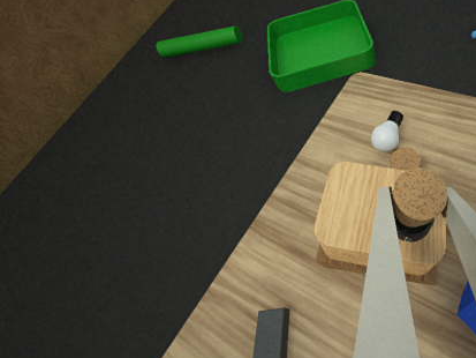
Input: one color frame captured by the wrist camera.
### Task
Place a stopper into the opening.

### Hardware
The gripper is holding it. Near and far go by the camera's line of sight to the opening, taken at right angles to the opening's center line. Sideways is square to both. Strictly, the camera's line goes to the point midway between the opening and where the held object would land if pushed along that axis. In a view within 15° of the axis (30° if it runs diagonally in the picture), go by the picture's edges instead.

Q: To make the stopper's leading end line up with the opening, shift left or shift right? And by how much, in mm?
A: 0.2 mm right

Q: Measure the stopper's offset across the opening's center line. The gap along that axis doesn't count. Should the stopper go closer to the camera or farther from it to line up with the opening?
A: Farther

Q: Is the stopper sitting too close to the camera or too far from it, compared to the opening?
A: Too close

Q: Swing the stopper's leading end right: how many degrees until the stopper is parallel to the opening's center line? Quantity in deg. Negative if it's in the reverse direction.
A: 2

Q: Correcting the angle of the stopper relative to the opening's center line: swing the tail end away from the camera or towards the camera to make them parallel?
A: Away

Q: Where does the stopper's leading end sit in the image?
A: [411, 209]

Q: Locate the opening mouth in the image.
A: [410, 212]

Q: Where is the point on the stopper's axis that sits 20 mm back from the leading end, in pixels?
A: [416, 199]

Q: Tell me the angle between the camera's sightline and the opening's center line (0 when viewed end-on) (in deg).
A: 20

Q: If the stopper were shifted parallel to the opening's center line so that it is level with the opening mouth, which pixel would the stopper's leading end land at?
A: [410, 213]

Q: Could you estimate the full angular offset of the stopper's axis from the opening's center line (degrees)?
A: 4
